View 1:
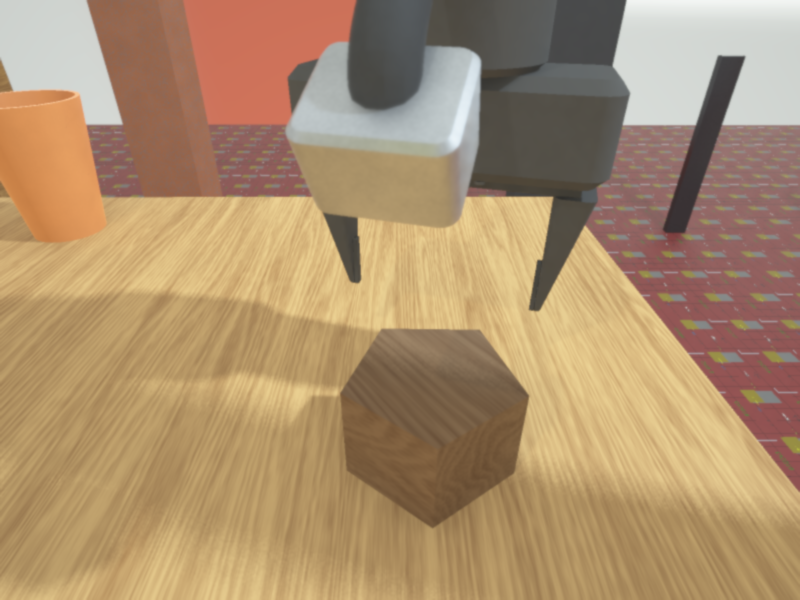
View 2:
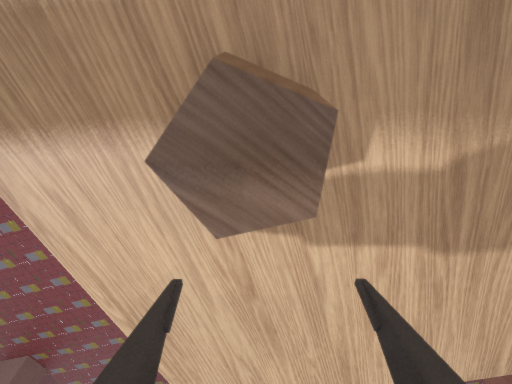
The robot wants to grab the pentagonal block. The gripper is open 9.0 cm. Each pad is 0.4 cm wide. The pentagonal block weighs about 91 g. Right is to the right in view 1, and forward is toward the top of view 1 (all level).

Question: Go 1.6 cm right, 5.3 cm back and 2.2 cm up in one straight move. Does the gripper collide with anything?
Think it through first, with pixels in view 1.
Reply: Path of the gripper's tip: [440, 294] to [493, 318]
Height above the table: 3.9 cm to 6.1 cm
Nothing is in the way.
Answer: No
